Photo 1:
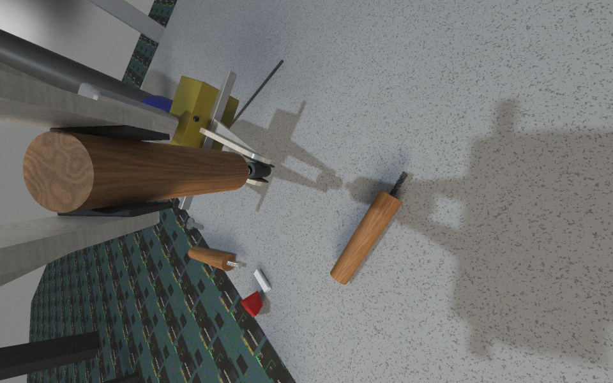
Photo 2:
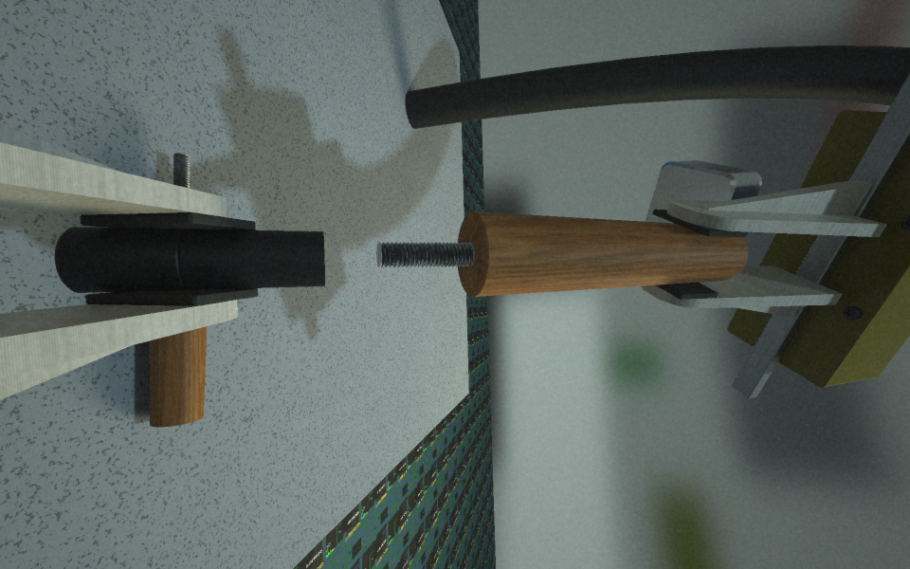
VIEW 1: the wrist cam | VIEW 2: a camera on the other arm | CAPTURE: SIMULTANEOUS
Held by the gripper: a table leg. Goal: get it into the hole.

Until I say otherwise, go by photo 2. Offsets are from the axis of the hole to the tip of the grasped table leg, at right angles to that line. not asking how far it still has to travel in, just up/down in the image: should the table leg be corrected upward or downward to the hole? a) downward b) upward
a

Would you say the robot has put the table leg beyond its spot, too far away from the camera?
Yes

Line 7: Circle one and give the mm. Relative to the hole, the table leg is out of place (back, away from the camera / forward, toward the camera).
Back, away from the camera, 3.6 mm

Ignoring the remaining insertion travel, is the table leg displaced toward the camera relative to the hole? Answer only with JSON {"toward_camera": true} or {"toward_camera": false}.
{"toward_camera": false}
